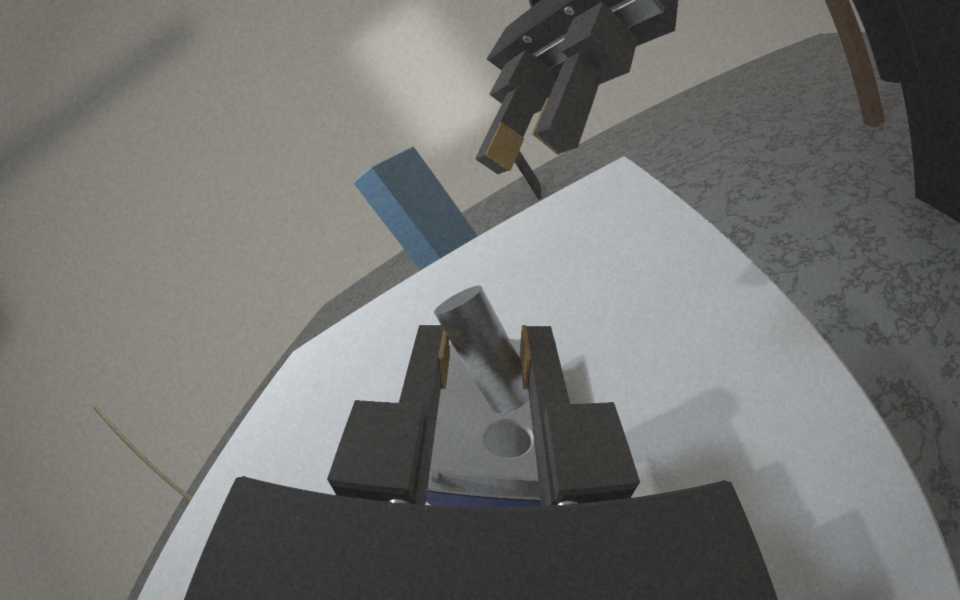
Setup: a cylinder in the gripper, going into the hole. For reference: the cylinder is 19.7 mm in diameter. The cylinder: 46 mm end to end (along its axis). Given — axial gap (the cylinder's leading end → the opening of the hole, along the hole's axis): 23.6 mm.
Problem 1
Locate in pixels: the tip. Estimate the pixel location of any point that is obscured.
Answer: [512, 396]
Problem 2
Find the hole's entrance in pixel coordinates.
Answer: [508, 437]
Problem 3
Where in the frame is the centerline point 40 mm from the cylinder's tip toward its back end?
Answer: [465, 313]
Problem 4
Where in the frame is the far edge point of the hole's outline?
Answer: [510, 420]
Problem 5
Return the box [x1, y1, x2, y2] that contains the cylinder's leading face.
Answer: [490, 381, 534, 413]
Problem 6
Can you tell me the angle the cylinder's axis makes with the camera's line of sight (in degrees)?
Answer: 60°
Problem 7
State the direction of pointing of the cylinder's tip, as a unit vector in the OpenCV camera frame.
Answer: [0.46, 0.85, 0.25]
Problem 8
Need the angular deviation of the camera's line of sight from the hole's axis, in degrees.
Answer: 39°
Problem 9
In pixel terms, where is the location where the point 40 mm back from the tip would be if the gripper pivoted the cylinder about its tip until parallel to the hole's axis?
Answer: [522, 312]
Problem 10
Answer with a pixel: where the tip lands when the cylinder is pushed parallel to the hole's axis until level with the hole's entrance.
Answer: [507, 433]
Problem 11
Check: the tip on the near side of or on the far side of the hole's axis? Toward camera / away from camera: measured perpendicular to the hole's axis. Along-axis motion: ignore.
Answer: Far side
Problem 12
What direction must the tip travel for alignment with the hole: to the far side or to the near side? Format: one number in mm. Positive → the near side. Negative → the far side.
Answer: +2.6
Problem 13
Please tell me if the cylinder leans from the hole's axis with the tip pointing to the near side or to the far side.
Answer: Near side
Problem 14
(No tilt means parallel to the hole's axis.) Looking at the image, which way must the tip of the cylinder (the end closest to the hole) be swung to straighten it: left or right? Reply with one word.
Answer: left
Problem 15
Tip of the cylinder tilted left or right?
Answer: Right
